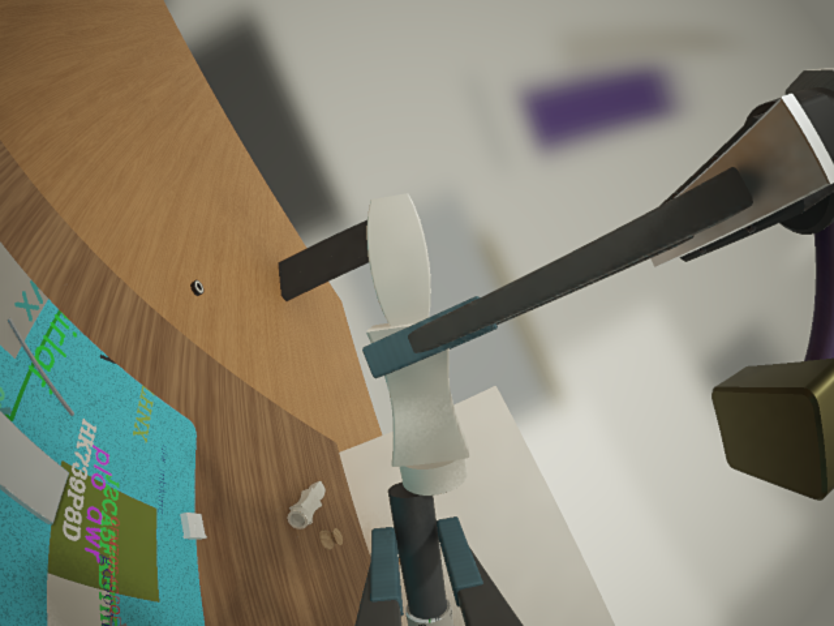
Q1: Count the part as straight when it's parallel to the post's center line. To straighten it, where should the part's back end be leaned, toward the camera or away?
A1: It should be leaned away from the camera.
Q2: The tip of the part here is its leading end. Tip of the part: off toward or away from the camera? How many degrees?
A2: Away, 9°
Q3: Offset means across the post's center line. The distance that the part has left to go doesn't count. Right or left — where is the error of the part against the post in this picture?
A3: Right
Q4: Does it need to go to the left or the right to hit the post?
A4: left
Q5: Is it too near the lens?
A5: No
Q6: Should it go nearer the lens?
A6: Yes
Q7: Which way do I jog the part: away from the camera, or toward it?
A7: toward
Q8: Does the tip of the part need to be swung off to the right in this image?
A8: No.
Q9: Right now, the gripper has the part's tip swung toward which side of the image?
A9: Right
